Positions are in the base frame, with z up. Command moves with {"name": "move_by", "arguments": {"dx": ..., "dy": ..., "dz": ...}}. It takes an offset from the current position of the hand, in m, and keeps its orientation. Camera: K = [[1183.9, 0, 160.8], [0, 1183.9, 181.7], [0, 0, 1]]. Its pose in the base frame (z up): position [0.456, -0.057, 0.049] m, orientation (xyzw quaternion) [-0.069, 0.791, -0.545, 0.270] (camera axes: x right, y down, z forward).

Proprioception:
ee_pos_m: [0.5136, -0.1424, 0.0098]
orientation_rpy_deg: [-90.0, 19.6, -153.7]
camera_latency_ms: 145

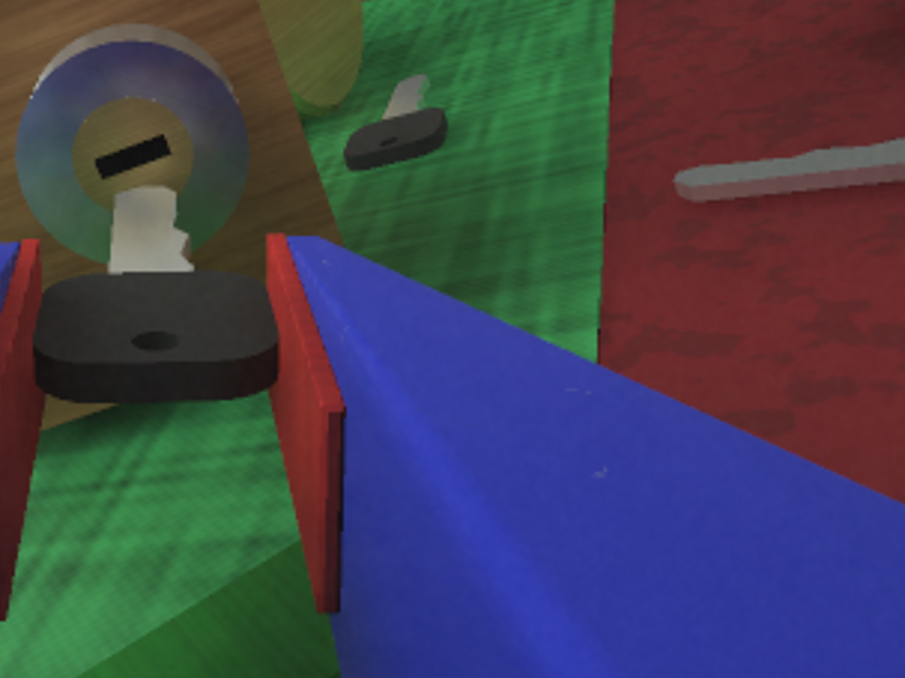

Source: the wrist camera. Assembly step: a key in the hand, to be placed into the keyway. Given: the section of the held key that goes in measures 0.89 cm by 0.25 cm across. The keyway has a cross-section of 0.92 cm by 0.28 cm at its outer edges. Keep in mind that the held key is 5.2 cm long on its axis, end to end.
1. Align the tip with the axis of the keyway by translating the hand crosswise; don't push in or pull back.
{"name": "move_by", "arguments": {"dx": 0.0007, "dy": 0.0003, "dz": 0.0050}}
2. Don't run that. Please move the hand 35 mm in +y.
{"name": "move_by", "arguments": {"dx": 0.0000, "dy": 0.0350, "dz": 0.0000}}
